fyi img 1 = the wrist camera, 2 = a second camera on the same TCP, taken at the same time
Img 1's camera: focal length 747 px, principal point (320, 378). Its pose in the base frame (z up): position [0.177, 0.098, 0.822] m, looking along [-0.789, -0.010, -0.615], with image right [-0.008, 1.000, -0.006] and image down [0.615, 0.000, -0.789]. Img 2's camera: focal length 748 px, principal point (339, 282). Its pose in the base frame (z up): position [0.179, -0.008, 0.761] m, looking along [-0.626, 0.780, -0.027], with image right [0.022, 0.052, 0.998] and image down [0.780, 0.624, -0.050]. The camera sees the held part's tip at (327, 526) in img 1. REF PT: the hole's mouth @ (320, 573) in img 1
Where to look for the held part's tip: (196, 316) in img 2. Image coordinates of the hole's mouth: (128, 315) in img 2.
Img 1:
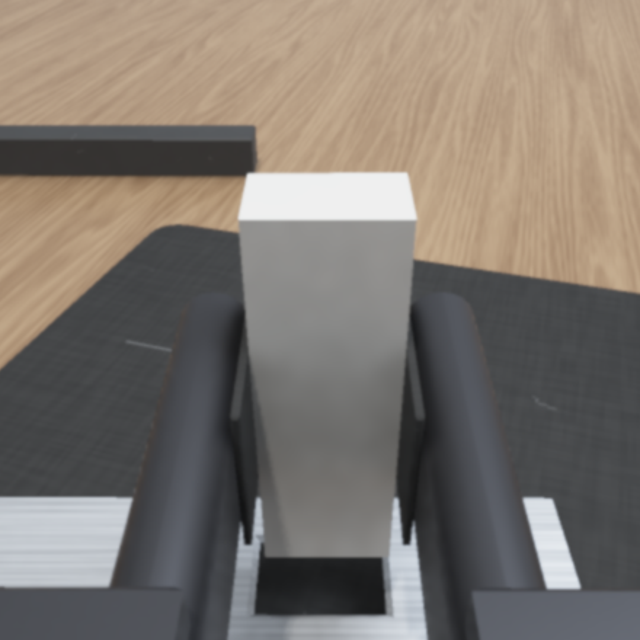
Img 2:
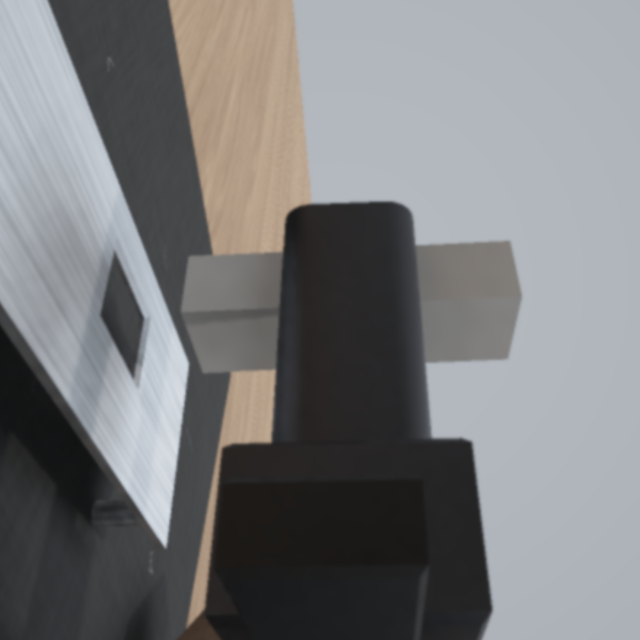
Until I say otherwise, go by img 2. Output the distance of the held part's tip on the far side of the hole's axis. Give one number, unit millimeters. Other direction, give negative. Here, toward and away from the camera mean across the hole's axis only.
1
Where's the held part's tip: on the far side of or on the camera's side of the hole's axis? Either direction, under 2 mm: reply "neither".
neither
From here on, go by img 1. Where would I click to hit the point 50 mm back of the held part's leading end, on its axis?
(327, 240)
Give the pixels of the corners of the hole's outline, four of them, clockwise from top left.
(259, 539), (381, 539), (387, 612), (253, 611)
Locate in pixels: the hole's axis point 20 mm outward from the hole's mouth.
(319, 490)
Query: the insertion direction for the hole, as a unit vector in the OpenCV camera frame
[0.01, 0.79, 0.61]
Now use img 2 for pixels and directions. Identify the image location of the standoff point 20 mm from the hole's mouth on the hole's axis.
(240, 310)
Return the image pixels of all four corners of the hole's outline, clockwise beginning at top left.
(117, 244), (149, 317), (137, 382), (102, 313)
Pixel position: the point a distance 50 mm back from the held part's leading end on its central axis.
(477, 303)
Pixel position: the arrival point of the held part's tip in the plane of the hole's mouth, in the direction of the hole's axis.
(130, 319)
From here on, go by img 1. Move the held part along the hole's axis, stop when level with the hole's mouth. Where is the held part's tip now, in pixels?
(327, 573)
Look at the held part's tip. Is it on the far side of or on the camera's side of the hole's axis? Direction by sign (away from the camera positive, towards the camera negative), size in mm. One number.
0
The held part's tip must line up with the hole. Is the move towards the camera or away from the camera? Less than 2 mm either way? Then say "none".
none
